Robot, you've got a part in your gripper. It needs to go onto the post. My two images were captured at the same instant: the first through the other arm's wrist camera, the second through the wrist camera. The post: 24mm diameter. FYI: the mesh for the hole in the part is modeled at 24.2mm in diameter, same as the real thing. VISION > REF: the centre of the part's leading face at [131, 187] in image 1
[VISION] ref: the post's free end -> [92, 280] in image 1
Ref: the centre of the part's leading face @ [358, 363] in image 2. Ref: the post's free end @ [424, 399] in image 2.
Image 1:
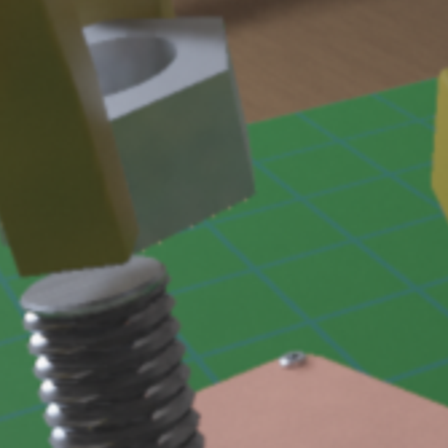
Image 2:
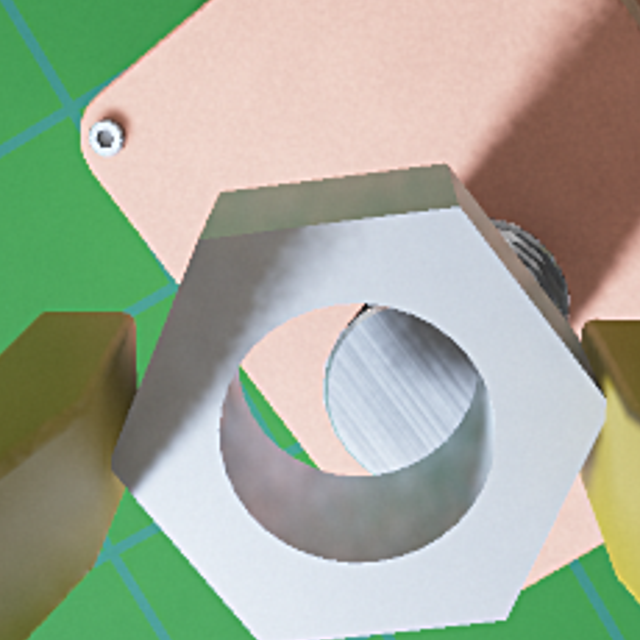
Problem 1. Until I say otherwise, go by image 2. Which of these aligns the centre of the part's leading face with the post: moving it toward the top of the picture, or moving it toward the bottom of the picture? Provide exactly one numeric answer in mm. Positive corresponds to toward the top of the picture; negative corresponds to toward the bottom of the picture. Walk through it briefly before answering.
Leading end at [358, 363], post at [424, 399]
Gap along the axis ≈ 12.5 mm
Pushed straight on, it lands at [386, 326]
Its miss has a component of 69.0 px toward the top of the picture
Scale that way ≈ 8.7 px/mm
Offset = 69.0 / 8.7 = 7.9 mm
Answer: -7.9
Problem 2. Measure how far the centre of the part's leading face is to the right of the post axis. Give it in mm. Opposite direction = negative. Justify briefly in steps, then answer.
Leading end at [358, 363], post at [424, 399]
Gap along the axis ≈ 12.5 mm
Pushed straight on, it lands at [386, 326]
Its miss has a component of 38.8 px to the left
Scale that way ≈ 9.04 px/mm
Offset = 38.8 / 9.04 = 4.3 mm
Answer: -4.3
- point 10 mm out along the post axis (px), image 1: [79, 218]
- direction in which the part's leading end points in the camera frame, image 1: [0.22, 0.91, 0.35]
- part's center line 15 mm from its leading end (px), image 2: [357, 415]
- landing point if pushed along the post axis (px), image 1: [147, 264]
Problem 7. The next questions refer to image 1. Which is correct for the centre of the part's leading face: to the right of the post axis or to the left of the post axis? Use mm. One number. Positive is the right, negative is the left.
+8.8
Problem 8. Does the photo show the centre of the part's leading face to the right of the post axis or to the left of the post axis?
right
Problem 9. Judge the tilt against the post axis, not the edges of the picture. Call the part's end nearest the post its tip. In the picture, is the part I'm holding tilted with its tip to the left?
No
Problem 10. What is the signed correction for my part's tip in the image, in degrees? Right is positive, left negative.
-3°
